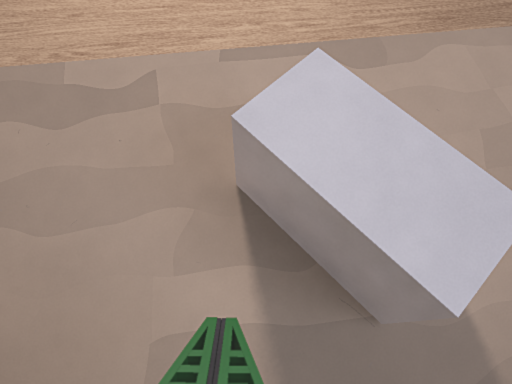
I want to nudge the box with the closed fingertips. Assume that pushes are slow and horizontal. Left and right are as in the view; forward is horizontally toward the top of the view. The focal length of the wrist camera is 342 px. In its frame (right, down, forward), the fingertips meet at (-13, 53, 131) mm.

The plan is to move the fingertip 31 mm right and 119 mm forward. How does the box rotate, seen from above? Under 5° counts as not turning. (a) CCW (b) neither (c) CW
c

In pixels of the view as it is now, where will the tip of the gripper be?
(290, 82)

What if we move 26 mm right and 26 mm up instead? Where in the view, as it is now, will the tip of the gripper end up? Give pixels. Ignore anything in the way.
(298, 327)

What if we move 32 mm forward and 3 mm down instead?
(225, 250)

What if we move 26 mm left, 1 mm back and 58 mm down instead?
(181, 333)
